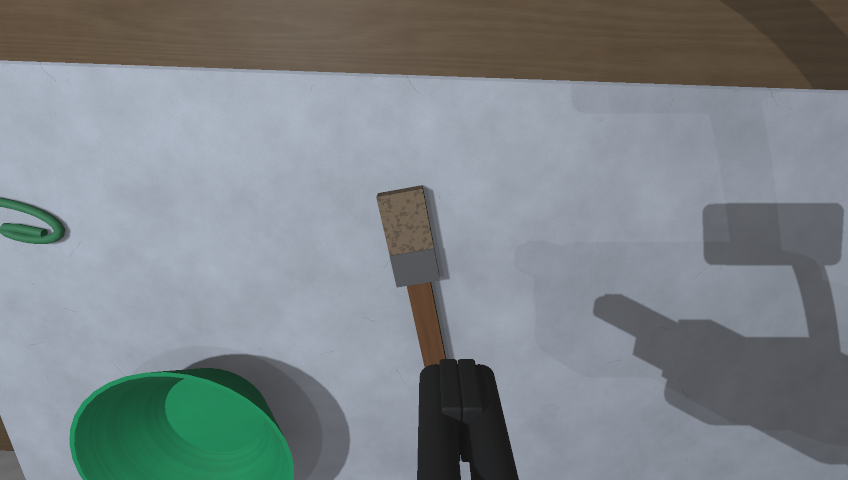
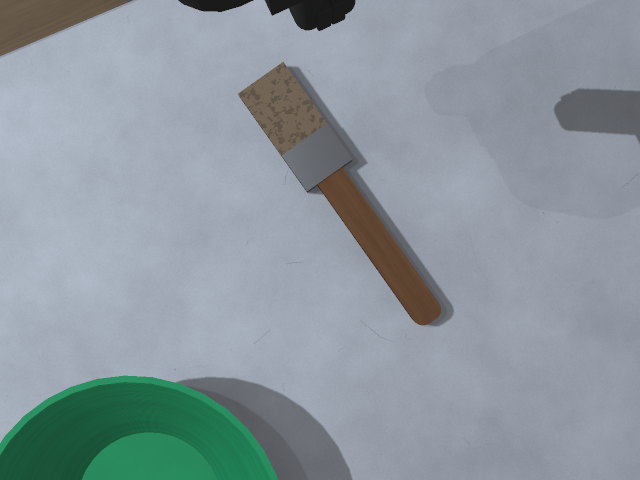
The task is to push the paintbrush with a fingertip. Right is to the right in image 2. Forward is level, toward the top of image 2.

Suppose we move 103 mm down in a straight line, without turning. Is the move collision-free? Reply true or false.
true
